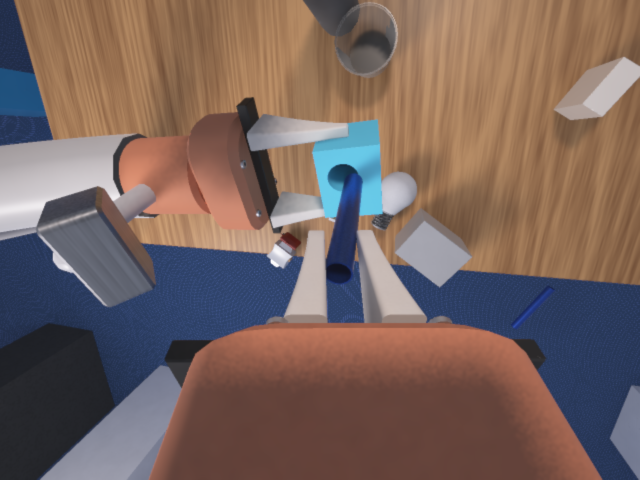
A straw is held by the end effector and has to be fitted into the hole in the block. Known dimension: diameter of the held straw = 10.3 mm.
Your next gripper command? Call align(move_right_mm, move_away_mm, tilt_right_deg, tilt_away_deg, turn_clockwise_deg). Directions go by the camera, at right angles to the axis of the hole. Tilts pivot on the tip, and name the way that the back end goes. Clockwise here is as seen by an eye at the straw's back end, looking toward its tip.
align(-5.9, -0.5, 3, 7, 0)
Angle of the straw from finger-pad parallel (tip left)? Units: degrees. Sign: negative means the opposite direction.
-9.2
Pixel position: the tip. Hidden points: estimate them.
(353, 182)
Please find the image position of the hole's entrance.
(343, 178)
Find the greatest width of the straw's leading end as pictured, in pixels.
19
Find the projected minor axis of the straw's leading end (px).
17
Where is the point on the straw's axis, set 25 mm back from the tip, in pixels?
(349, 203)
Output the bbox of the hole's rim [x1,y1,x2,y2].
[327, 163, 359, 191]
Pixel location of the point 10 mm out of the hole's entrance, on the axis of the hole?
(342, 187)
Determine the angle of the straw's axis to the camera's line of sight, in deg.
23.9
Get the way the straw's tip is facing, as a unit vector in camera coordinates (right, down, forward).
[0.16, -0.57, 0.81]
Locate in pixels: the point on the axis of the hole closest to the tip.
(342, 180)
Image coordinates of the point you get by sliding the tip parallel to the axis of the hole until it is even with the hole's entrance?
(353, 179)
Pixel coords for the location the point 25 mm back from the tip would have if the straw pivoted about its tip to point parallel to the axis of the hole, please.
(352, 208)
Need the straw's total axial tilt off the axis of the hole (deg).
7.6
